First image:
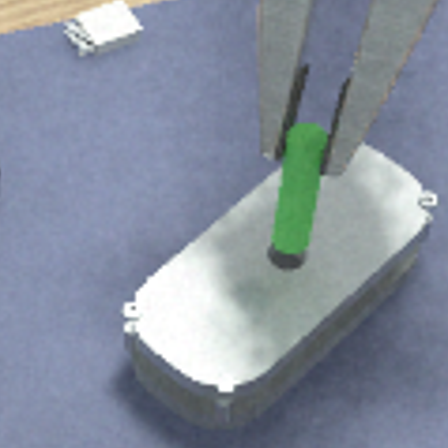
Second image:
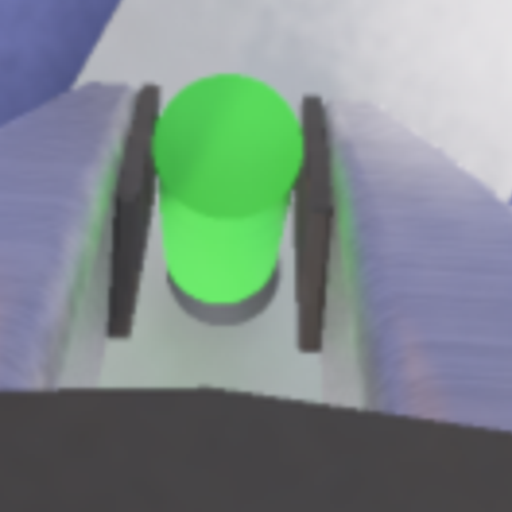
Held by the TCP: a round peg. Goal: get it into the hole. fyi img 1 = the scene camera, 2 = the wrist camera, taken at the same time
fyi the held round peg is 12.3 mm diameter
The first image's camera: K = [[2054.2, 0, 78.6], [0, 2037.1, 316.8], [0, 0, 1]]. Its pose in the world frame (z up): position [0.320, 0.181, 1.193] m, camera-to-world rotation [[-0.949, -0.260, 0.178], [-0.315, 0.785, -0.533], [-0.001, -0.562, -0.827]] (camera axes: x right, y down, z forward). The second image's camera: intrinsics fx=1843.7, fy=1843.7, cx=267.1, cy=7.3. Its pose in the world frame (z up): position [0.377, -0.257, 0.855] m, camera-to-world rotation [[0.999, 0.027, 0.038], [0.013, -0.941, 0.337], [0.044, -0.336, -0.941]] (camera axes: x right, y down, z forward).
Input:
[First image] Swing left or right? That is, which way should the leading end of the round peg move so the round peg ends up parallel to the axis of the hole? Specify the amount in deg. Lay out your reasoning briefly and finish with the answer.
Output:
Leading end at (290, 239)
30 mm back along its center line: (300, 179)
If it were straight, that would be at (298, 182)
The difference has a component of 1.5 px right
At about 3.23 px/mm, that's 1.5 / 3.23 = 0.5 mm
Its tail end leans asin(0.5 / 30) = 1° that way, so its leading end points left
So: Right, 1°
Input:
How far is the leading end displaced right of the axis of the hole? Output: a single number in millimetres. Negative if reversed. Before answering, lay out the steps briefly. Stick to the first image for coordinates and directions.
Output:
Leading end at (290, 239), hole at (287, 254)
Gap along the axis ≈ 9.2 mm
Pushed straight in, it lands at (288, 256)
Its miss has a component of 1.3 px right
Scale that way ≈ 3.07 px/mm
Offset = 1.3 / 3.07 = 0.4 mm
So: 0.4
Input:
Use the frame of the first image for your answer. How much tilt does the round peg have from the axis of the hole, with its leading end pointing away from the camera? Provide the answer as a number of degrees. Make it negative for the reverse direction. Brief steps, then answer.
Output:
If it were straight, the round peg would be seen about 37° from end-on
It's seen about 40° from end-on
Its tail end leans 40 - 37 = 3° farther from the camera, so its leading end points closer to the camera
So: -3
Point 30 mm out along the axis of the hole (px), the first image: (295, 198)
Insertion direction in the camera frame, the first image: [0.00, 0.56, 0.83]
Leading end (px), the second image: (220, 245)
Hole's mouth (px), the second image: (223, 269)
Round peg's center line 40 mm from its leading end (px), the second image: (226, 169)
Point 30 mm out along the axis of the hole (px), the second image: (230, 206)
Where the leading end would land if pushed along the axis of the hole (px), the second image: (219, 263)
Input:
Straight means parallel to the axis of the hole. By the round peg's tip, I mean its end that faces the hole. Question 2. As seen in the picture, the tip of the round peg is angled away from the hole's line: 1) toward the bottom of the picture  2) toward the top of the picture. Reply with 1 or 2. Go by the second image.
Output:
2
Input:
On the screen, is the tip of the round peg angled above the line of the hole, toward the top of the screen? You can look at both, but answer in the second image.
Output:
Yes
